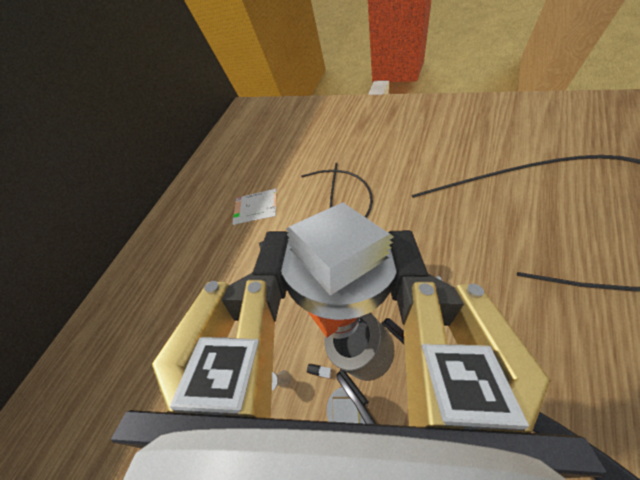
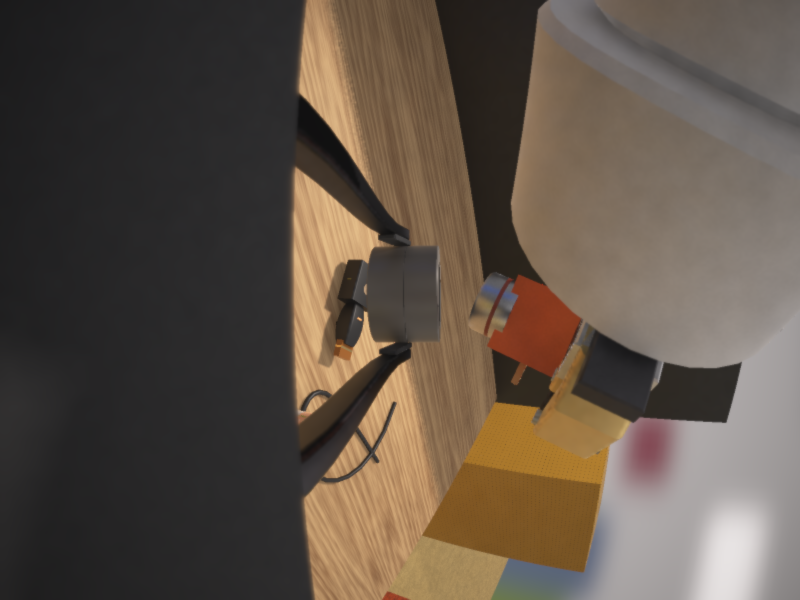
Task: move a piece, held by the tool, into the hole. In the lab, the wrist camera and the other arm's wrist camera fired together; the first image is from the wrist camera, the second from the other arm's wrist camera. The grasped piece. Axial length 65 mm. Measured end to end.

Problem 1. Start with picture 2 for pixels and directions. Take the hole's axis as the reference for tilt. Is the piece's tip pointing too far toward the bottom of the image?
No
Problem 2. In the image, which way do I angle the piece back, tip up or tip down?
Tip down
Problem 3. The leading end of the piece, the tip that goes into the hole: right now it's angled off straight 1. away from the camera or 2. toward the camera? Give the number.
1
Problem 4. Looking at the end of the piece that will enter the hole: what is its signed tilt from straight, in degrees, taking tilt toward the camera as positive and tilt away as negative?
-15°
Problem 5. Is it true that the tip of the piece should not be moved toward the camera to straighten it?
No
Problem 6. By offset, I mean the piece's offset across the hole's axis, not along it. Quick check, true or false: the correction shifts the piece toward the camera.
True
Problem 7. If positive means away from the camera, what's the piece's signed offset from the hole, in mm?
+3 mm
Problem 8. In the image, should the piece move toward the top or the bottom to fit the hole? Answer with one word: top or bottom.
top
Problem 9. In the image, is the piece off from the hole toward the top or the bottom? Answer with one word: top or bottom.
bottom
